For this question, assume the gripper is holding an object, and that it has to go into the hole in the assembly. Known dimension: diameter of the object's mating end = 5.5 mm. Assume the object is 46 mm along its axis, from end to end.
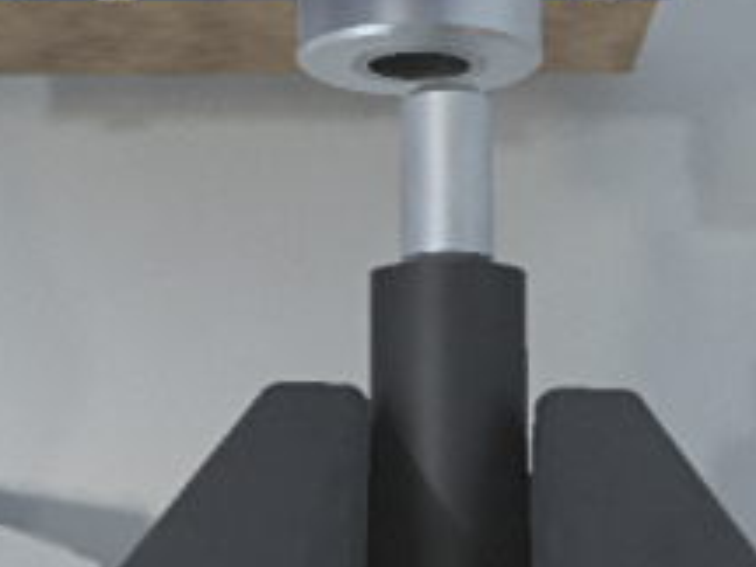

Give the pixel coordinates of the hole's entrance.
(419, 65)

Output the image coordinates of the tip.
(446, 89)

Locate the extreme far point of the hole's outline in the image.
(419, 79)

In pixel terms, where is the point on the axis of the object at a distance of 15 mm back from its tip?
(448, 343)

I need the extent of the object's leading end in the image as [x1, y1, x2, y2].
[415, 81, 478, 97]

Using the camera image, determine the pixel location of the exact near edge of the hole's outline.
(418, 50)

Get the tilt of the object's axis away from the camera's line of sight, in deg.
75

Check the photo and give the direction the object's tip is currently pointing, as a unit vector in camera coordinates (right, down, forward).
[0.00, -0.95, 0.32]

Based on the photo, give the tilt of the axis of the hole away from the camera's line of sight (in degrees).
74

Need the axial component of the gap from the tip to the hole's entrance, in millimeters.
1.5

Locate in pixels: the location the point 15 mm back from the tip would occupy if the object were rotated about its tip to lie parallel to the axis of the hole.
(448, 343)

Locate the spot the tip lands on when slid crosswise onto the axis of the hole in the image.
(419, 90)

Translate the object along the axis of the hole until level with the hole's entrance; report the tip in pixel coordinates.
(446, 64)

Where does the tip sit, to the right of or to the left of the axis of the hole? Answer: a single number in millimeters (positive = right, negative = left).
1.7
